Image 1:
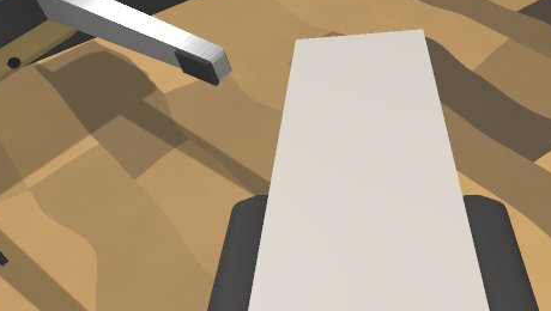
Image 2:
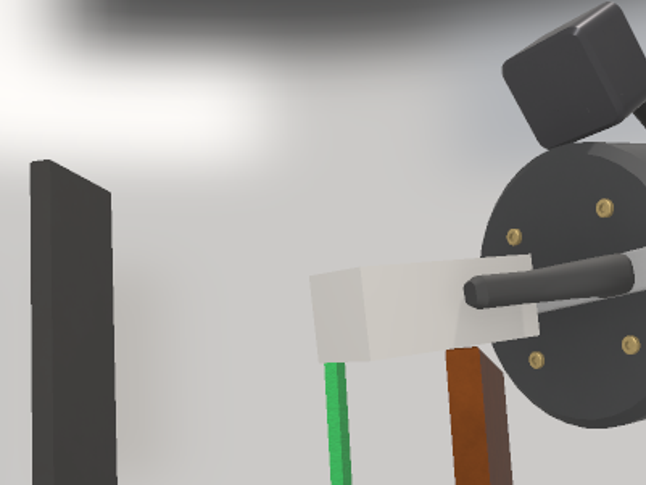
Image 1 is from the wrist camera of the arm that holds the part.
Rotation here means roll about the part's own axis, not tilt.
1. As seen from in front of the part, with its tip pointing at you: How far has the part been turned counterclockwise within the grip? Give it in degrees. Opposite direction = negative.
-5

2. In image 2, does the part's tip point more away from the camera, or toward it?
Toward

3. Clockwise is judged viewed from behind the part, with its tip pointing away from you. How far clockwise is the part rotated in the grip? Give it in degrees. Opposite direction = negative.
-5

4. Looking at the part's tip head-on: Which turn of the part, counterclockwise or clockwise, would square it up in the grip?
Counterclockwise

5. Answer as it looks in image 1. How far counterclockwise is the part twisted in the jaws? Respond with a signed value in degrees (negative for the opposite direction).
5
